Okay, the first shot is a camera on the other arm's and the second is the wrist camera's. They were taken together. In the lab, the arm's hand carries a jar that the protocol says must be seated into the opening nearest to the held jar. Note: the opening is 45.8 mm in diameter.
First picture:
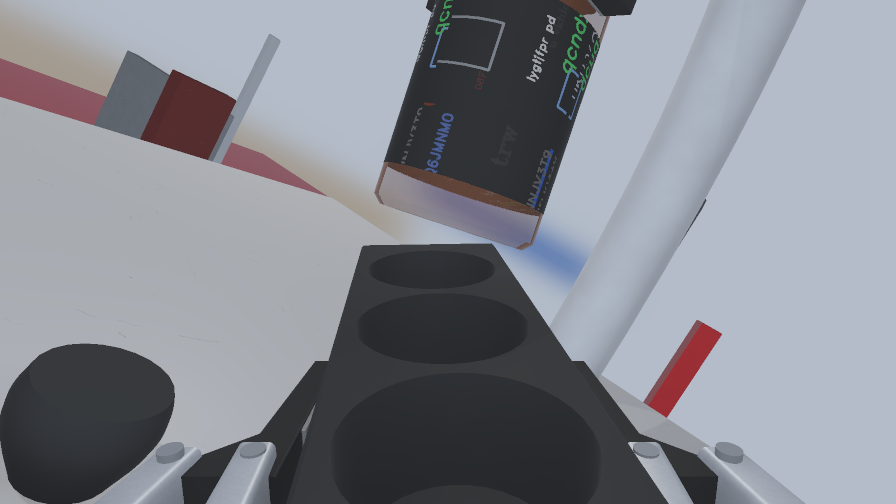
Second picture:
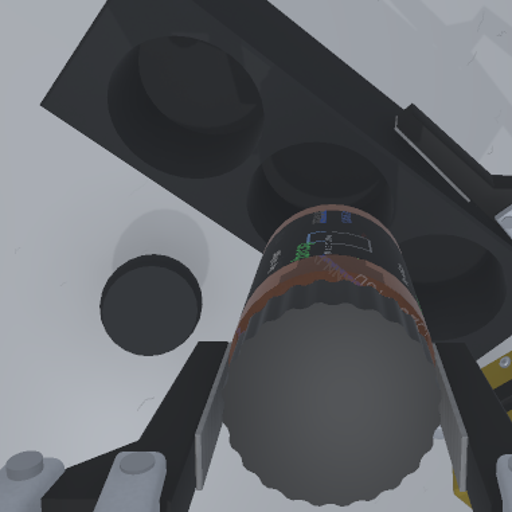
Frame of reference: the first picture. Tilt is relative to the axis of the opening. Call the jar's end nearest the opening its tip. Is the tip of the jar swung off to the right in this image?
No.
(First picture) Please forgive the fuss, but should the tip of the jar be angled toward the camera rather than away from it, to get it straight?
No
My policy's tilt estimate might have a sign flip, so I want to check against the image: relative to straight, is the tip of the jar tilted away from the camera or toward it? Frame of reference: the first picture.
The tip is tilted toward the camera.
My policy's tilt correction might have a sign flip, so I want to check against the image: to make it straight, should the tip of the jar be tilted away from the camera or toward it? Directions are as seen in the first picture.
The tip should be tilted away from the camera.
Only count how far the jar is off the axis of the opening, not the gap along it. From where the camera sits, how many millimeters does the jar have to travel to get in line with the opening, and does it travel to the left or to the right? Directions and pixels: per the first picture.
2.0 mm, to the left
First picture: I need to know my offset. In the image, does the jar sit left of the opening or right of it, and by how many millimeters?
Right of it, 2.0 mm
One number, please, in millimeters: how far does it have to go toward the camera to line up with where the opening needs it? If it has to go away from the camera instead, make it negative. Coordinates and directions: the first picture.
-6.4 mm
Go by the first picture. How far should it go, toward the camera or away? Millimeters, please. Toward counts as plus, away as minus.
-6.4 mm
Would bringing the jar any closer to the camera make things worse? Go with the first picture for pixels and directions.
Yes
